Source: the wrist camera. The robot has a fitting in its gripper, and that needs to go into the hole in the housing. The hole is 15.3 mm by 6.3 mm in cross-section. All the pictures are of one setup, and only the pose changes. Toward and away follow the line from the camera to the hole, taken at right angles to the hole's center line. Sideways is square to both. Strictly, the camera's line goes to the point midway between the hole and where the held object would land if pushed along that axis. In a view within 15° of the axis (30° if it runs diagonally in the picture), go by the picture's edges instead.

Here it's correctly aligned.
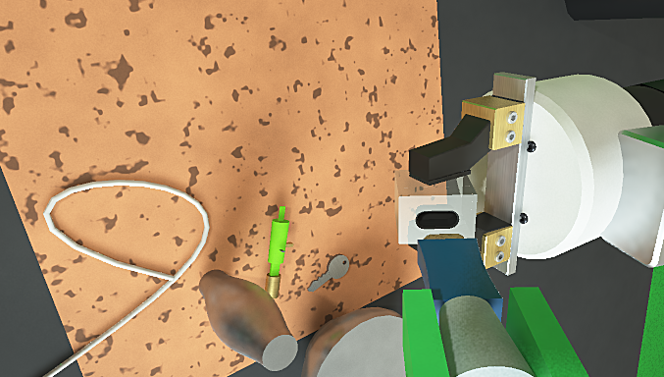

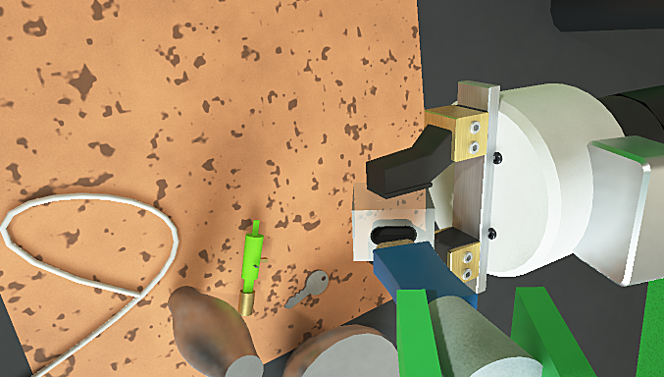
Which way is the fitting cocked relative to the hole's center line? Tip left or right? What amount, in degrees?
left, 16 degrees

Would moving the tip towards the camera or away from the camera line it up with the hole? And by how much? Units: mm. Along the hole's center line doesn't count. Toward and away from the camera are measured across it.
towards, 2 mm

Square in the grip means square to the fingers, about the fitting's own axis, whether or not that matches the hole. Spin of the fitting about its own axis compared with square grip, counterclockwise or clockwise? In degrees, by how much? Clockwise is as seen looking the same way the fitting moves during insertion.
0 degrees
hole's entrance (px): (393, 235)
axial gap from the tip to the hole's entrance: 6 mm

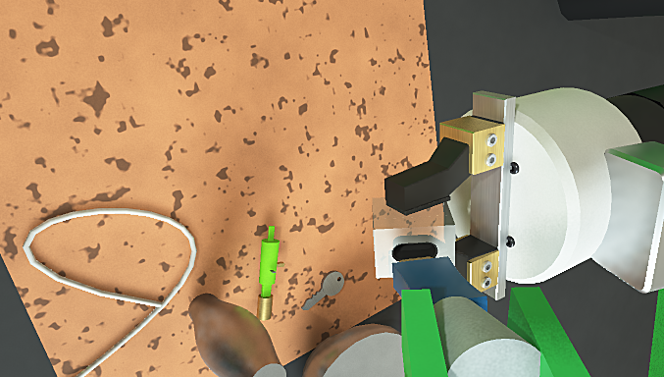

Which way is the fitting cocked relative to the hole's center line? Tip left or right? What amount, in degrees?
left, 10 degrees

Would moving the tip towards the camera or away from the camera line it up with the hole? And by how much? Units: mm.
towards, 2 mm

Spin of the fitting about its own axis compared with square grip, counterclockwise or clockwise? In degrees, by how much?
counterclockwise, 3 degrees
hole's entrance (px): (414, 252)
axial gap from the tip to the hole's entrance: 5 mm

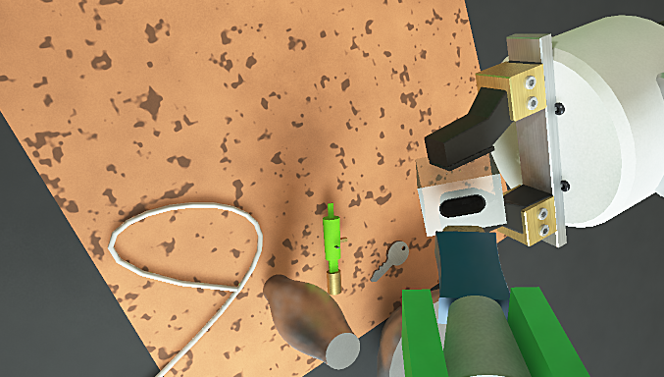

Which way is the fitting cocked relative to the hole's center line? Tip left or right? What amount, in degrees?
right, 2 degrees

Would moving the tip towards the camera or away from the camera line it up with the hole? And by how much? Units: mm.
towards, 5 mm

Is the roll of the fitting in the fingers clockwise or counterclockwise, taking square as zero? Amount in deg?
0 degrees
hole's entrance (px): (462, 206)
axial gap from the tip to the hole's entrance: 10 mm

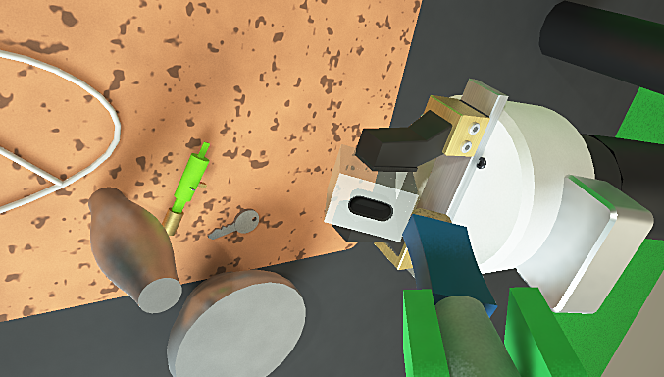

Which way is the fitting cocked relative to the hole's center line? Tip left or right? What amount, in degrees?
left, 2 degrees

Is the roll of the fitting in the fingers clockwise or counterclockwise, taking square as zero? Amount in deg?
clockwise, 21 degrees
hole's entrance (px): (370, 208)
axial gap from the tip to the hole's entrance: 9 mm

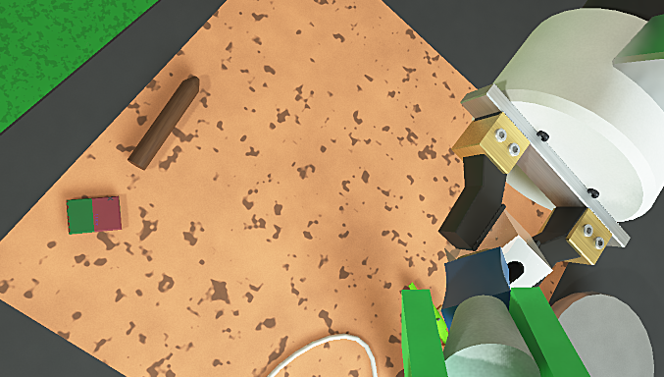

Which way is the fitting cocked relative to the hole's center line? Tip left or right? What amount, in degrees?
right, 5 degrees

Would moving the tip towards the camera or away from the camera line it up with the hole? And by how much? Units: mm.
away, 13 mm

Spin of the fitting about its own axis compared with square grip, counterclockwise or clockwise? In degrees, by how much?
counterclockwise, 20 degrees
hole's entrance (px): (503, 277)
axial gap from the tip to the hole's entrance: 2 mm

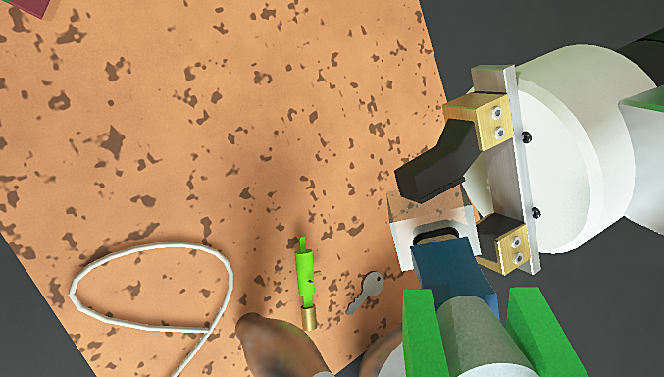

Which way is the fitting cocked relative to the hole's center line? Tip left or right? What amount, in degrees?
left, 2 degrees

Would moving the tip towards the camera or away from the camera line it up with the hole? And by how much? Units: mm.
0 mm

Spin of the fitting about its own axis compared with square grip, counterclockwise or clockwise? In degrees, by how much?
counterclockwise, 9 degrees
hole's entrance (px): (435, 239)
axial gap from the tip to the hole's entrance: 3 mm

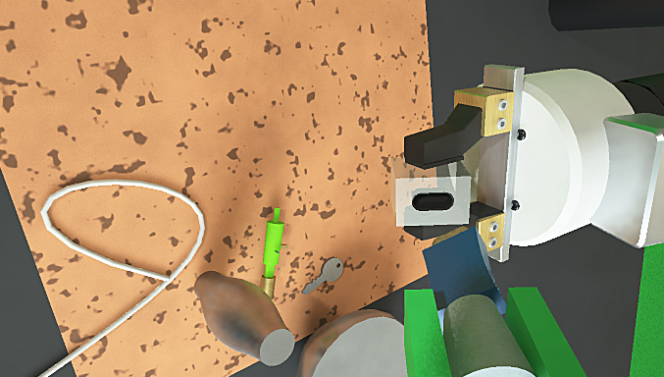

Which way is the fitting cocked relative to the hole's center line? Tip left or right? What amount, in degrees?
right, 5 degrees

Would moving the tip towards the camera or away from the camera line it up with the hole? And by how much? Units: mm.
towards, 5 mm

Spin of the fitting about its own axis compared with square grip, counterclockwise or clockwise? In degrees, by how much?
counterclockwise, 28 degrees
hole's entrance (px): (432, 201)
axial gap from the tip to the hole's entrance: 25 mm
